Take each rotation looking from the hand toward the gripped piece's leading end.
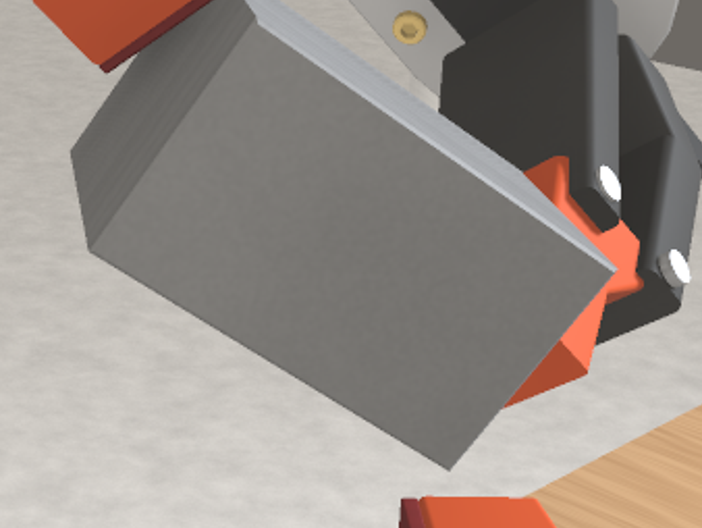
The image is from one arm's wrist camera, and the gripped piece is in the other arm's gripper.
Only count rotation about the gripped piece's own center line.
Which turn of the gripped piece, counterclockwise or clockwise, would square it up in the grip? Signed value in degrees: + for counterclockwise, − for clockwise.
+12.2
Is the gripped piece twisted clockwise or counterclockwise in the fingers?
clockwise
